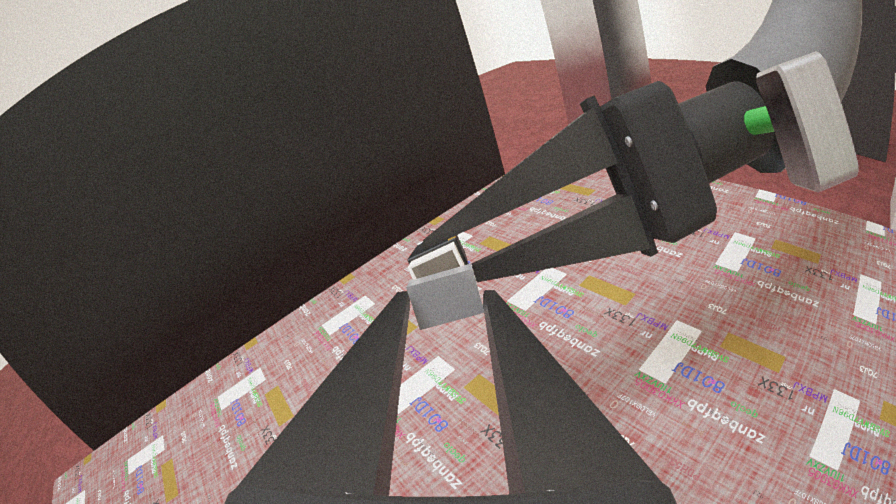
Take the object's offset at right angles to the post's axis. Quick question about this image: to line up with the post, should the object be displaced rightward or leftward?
It should be displaced leftward.
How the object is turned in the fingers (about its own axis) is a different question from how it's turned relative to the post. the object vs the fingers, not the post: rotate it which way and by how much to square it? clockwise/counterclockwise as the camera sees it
clockwise, 16°
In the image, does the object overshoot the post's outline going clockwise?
Yes.
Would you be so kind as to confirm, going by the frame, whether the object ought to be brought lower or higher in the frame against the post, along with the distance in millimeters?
Higher, 9.0 mm
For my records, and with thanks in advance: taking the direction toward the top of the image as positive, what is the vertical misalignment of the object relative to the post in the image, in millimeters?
-9.0 mm
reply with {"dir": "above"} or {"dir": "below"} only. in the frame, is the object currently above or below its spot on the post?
{"dir": "below"}
